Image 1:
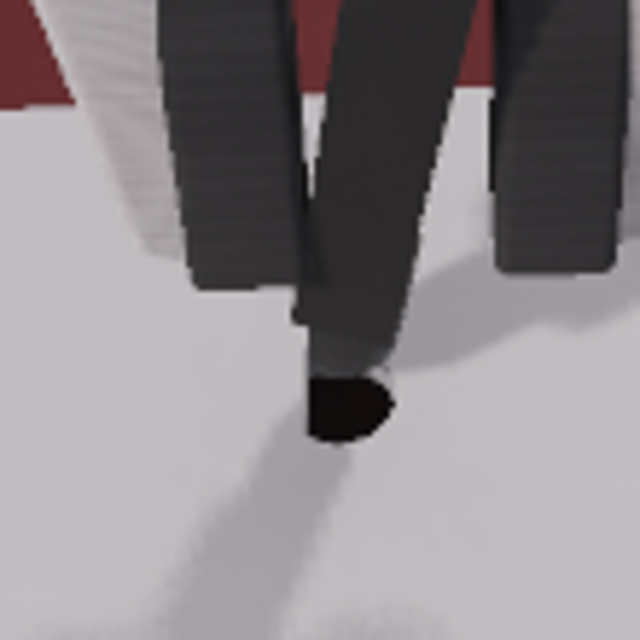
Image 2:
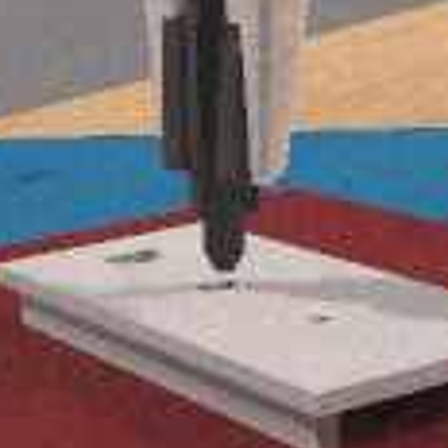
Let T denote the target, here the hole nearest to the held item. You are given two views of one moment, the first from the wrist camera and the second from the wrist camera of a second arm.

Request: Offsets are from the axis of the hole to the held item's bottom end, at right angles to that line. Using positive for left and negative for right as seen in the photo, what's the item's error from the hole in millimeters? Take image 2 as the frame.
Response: -1.1 mm
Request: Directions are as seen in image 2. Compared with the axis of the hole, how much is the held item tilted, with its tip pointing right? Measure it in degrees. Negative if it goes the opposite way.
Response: -4
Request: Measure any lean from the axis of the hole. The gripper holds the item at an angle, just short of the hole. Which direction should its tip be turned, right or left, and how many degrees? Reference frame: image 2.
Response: Right, 4 degrees
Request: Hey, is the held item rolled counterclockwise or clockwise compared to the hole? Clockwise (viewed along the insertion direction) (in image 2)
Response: clockwise
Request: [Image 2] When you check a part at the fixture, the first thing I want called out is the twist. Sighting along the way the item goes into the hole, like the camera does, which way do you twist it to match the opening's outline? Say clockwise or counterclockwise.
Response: counterclockwise
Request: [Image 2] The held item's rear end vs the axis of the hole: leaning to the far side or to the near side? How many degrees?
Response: 8 degrees to the near side
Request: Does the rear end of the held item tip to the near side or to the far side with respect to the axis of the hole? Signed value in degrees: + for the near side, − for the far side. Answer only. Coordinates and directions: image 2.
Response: +8
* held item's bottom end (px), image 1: (338, 355)
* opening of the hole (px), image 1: (339, 393)
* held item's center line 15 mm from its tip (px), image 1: (370, 201)
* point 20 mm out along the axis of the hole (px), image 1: (322, 184)
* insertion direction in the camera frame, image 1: [0.04, 0.38, 0.92]
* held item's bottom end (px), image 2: (224, 269)
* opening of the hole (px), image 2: (218, 285)
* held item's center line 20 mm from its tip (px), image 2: (223, 131)
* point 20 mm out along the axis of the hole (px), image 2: (207, 143)
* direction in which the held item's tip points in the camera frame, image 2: [0.01, 0.93, 0.38]
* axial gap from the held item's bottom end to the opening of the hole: 2.1 mm
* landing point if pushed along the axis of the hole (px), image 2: (225, 283)
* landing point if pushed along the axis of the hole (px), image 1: (340, 375)
